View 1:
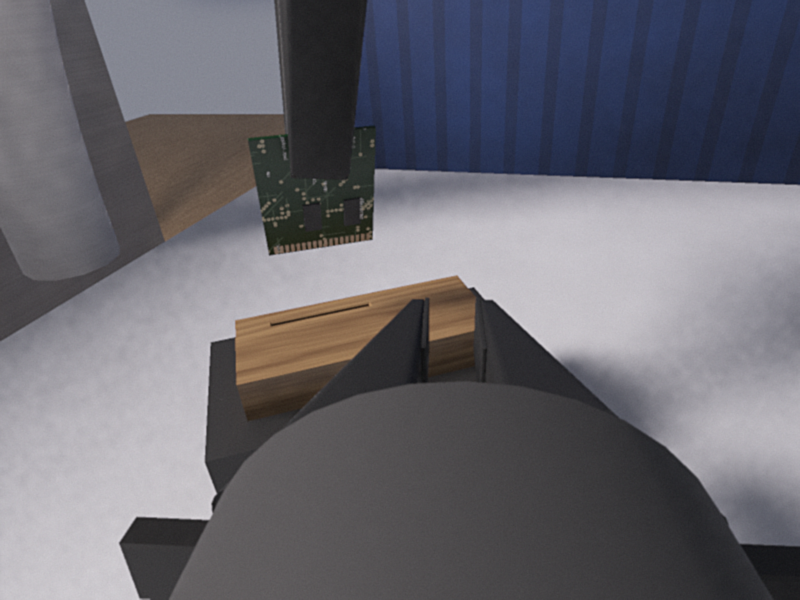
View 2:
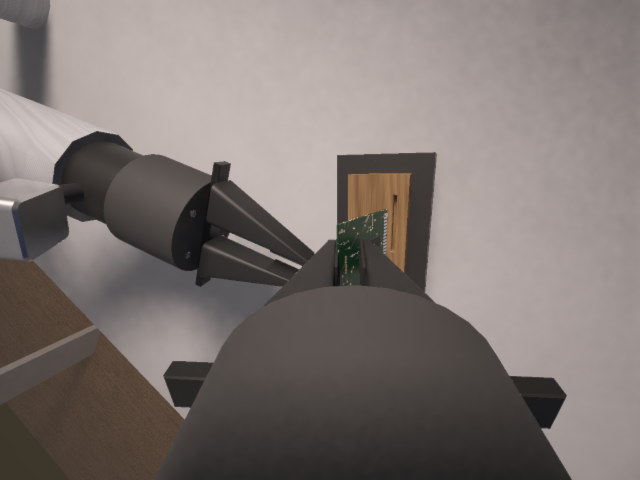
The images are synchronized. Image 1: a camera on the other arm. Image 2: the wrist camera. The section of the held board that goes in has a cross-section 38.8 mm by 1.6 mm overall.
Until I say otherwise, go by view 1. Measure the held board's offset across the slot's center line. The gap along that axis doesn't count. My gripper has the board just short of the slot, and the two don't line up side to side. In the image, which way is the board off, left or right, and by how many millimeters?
Right, 4.4 mm

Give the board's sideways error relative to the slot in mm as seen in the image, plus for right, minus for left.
+4.4 mm
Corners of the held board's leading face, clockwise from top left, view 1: (268, 253), (371, 237), (372, 240), (269, 256)
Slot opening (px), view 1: (321, 313)

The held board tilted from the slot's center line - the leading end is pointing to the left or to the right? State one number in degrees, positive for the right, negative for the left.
-3

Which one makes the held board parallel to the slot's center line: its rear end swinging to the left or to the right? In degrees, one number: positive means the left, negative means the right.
3

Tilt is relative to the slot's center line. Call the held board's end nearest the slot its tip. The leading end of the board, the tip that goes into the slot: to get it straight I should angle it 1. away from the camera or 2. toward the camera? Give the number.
2

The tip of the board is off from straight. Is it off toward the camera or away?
away
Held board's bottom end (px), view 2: (385, 240)
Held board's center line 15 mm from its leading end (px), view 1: (319, 215)
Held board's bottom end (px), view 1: (321, 246)
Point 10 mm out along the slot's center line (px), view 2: (391, 227)
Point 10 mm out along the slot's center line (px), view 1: (317, 292)
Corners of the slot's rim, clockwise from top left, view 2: (393, 195), (396, 195), (394, 251), (390, 251)
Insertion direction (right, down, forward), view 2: [0.38, -0.24, 0.89]
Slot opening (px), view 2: (393, 224)
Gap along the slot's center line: 28.9 mm
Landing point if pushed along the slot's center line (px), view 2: (392, 230)
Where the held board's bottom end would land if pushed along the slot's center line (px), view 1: (332, 312)
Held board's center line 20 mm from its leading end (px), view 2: (367, 248)
